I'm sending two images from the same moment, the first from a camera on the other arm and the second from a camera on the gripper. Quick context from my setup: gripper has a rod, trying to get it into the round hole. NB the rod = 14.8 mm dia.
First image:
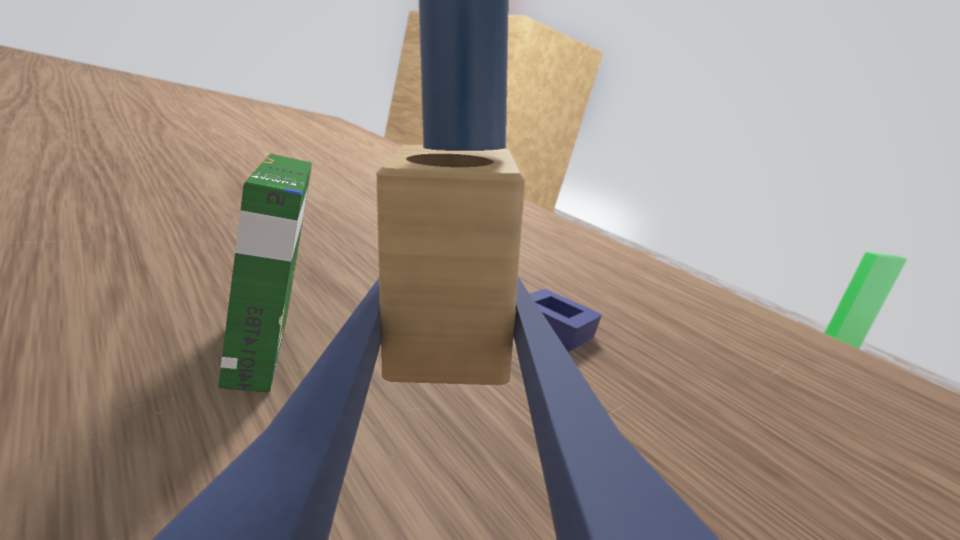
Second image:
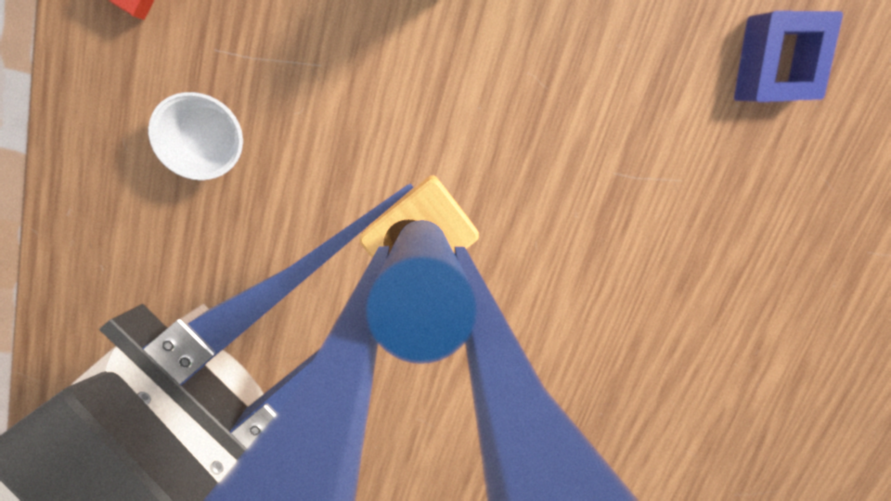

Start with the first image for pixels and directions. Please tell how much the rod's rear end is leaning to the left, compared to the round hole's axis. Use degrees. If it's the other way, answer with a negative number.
2
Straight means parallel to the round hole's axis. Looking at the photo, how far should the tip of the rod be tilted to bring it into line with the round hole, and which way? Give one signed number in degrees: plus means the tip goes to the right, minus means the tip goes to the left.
-2°
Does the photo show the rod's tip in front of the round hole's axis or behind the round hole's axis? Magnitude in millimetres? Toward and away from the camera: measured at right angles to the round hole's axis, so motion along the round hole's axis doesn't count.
3.3 mm behind
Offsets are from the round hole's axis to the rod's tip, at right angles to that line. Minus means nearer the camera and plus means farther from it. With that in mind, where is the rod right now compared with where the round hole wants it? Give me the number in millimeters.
+3.3 mm
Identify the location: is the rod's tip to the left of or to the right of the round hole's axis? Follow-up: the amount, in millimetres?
2.5 mm right
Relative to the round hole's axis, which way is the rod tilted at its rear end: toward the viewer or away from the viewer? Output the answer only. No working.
Away
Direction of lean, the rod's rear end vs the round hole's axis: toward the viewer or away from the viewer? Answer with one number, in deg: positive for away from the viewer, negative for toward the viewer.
3
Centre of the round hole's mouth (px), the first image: (450, 159)
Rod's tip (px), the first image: (464, 147)
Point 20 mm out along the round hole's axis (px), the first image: (453, 33)
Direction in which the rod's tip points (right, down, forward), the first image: [0.00, 0.95, 0.31]
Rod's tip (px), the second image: (422, 244)
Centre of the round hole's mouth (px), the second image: (408, 244)
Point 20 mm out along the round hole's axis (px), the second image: (405, 257)
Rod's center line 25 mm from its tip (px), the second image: (422, 255)
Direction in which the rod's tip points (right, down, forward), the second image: [-0.05, -0.13, 0.99]
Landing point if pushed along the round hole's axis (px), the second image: (422, 243)
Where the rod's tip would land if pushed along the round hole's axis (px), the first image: (464, 157)
